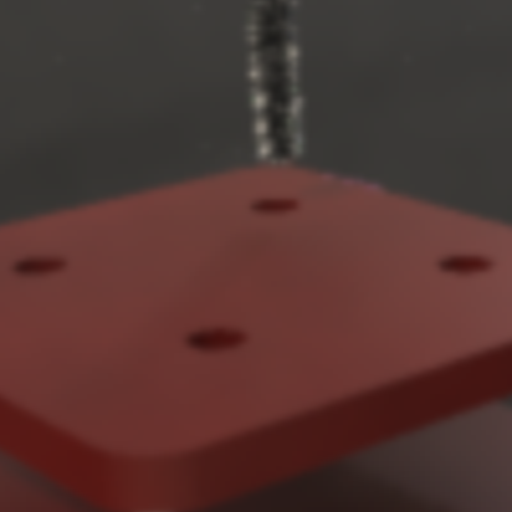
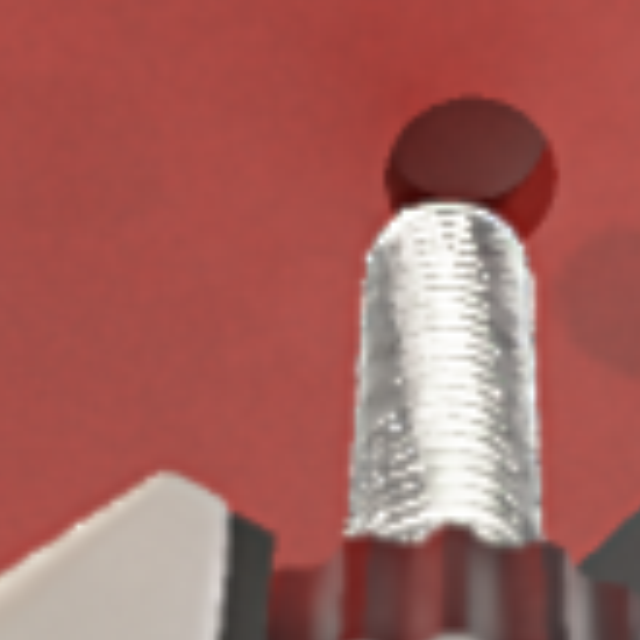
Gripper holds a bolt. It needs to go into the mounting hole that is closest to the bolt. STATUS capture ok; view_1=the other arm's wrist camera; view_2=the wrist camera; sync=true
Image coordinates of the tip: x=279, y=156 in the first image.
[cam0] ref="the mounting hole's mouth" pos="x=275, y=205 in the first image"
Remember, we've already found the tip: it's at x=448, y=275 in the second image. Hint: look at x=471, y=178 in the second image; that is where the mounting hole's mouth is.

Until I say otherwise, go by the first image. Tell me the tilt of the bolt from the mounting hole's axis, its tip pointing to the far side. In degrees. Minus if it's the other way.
2

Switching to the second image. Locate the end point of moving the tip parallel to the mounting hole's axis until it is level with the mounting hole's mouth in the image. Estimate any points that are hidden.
x=443, y=203

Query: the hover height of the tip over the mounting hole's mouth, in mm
9

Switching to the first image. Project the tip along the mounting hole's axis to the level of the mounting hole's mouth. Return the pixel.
x=282, y=207

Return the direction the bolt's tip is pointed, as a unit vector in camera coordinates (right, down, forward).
[0.06, 0.98, 0.17]

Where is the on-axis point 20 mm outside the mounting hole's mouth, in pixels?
x=270, y=93

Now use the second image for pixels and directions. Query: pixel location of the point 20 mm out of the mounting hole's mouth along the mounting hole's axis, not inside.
x=486, y=344

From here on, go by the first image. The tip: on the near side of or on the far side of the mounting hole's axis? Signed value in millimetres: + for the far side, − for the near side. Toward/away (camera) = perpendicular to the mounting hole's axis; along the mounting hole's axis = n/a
-2

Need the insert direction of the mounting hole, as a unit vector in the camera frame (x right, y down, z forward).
[0.05, 0.99, 0.14]

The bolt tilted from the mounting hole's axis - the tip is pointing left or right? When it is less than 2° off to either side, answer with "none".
none

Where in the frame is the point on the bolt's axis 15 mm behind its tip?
x=274, y=71

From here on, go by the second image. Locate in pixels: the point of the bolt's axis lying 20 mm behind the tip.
x=445, y=459
